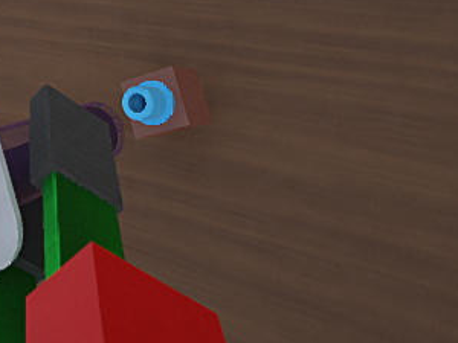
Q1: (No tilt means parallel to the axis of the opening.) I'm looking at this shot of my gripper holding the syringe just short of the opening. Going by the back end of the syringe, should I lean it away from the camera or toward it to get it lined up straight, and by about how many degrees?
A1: Away from the camera, 3°

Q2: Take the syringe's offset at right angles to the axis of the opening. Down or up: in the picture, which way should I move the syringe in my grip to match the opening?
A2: up

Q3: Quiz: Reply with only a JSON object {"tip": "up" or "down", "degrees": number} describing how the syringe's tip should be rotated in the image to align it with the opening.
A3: {"tip": "down", "degrees": 7}

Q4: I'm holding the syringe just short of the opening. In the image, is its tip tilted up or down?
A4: Up

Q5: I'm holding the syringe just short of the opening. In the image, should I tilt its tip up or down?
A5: Down

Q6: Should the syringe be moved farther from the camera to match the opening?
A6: Yes

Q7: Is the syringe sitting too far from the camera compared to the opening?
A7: No

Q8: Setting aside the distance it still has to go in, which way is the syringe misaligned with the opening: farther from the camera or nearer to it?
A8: Nearer
